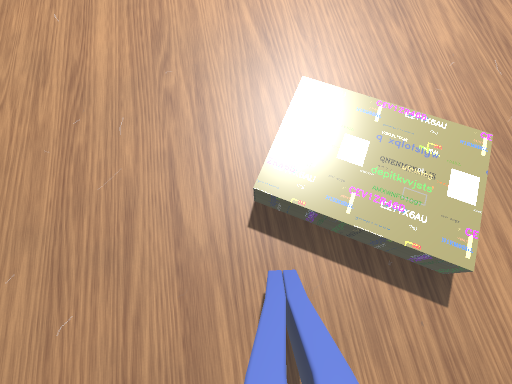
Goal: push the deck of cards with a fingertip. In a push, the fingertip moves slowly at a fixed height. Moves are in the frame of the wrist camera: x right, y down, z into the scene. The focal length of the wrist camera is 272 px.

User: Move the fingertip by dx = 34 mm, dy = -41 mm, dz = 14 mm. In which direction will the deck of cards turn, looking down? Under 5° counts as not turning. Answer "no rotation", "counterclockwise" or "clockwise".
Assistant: no rotation

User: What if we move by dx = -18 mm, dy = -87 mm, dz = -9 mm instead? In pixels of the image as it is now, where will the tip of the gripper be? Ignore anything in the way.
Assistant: (242, 84)

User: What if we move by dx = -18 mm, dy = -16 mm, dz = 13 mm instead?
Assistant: (242, 243)
